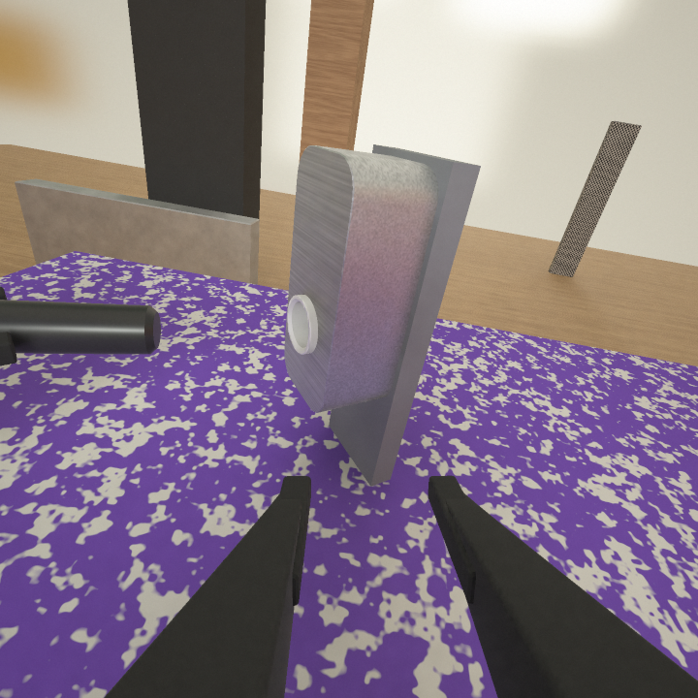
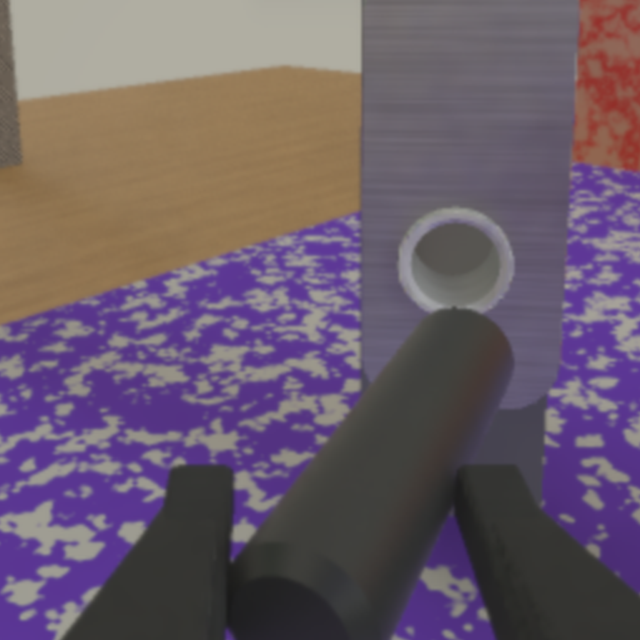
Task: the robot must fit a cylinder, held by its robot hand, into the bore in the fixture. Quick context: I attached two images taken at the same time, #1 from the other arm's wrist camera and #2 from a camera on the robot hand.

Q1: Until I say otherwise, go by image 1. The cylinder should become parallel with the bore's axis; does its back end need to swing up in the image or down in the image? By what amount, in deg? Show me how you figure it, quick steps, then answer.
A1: Tip at (157, 330)
30 mm back along its center line: (49, 327)
If it were straight, that would be at (42, 341)
The difference has a component of 13.7 px up in the image
At about 3.4 px/mm, that's 13.7 / 3.4 = 4.0 mm
Its back end leans asin(4.0 / 30) = 8° that way, so its tip points down in the image
=> Down, 8°
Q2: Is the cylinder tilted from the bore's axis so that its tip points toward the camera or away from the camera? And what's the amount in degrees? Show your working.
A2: If it were straight, the cylinder would be seen about 87° from end-on
It's seen about 101° from end-on
Its back end leans 101 - 87 = 14° away from the camera, so its tip points toward the camera
=> Toward, 14°
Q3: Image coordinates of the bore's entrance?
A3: (297, 325)
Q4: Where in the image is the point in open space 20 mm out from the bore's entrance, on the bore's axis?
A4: (247, 330)
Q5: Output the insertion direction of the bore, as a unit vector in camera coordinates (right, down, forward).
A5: [0.87, -0.13, 0.48]
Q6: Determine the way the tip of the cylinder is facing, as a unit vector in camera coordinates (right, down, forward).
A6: [0.96, 0.01, 0.27]
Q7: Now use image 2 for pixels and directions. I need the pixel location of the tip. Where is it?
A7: (464, 351)
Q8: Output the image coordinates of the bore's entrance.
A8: (455, 266)
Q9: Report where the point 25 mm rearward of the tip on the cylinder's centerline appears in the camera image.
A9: (417, 428)
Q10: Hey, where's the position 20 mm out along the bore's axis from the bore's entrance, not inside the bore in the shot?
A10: (458, 302)
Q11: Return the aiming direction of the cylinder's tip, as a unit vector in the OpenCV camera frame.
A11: [0.40, -0.21, 0.89]
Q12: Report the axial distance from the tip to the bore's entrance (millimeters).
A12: 49.4 mm
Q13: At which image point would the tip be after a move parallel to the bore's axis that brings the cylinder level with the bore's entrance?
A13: (454, 250)
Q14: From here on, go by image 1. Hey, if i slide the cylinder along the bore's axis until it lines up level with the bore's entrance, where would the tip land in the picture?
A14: (298, 316)
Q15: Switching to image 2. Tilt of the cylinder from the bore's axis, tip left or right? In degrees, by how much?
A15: Right, 16°
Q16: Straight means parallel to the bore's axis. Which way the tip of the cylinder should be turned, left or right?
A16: It should be turned to the left.
